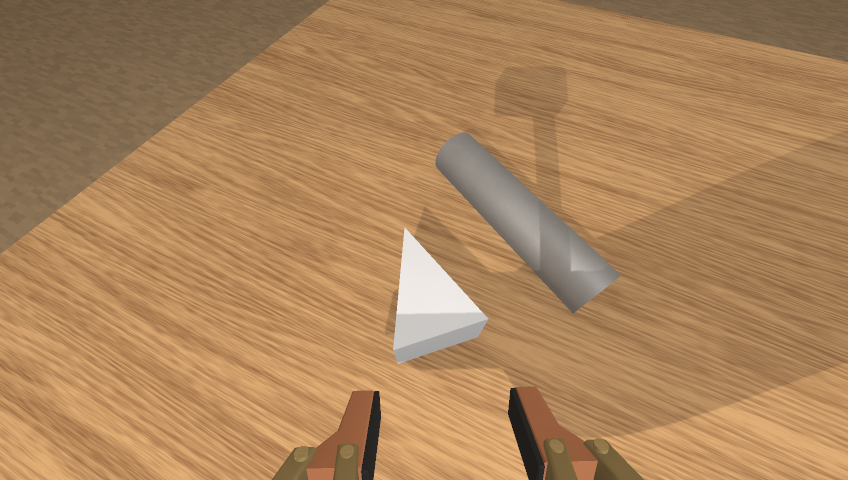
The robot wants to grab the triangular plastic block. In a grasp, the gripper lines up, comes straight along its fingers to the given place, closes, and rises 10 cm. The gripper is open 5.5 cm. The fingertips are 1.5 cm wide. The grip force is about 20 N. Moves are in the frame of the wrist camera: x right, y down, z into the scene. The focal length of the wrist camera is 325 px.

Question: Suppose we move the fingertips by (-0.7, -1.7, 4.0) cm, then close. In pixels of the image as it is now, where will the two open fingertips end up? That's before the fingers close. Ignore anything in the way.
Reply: (378, 336) and (477, 334)

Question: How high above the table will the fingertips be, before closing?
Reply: 3.8 cm

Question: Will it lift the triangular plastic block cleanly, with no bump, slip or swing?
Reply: No

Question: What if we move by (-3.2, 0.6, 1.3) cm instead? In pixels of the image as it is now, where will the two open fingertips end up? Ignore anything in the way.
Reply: (315, 402) and (432, 399)

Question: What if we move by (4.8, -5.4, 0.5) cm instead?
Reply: (491, 274) and (614, 272)
